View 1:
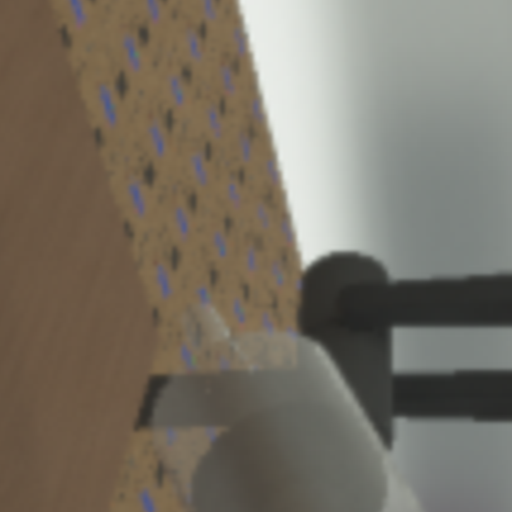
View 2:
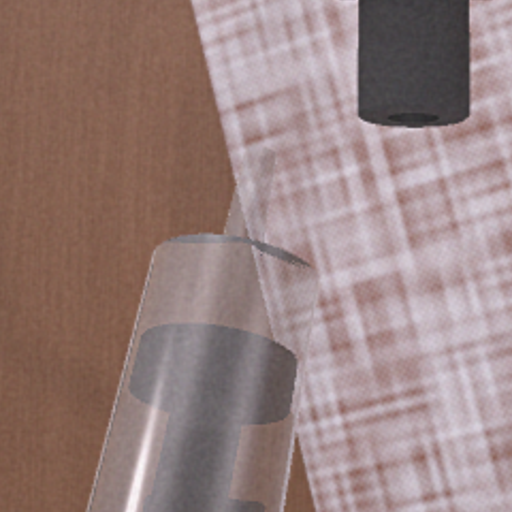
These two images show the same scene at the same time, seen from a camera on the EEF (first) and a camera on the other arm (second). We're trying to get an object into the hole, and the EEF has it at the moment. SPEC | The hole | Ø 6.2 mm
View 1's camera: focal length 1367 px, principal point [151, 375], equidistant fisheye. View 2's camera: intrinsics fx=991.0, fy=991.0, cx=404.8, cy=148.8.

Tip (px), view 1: [198, 317]
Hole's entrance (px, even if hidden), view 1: [342, 442]
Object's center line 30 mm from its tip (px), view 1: [283, 482]
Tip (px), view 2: [260, 154]
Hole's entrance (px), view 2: [413, 118]
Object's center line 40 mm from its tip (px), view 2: [200, 445]
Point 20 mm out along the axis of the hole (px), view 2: [412, 288]
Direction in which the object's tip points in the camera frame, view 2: [0.10, -0.85, 0.52]
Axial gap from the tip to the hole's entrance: 1.5 mm
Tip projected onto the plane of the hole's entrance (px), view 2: [261, 143]
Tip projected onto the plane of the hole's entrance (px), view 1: [199, 309]
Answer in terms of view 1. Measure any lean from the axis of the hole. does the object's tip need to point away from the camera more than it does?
no
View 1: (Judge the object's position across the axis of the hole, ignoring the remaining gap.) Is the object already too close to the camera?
Yes
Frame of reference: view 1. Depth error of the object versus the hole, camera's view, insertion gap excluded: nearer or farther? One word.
nearer
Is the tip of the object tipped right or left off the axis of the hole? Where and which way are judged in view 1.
Left
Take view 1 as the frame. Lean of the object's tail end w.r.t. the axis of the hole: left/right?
Right
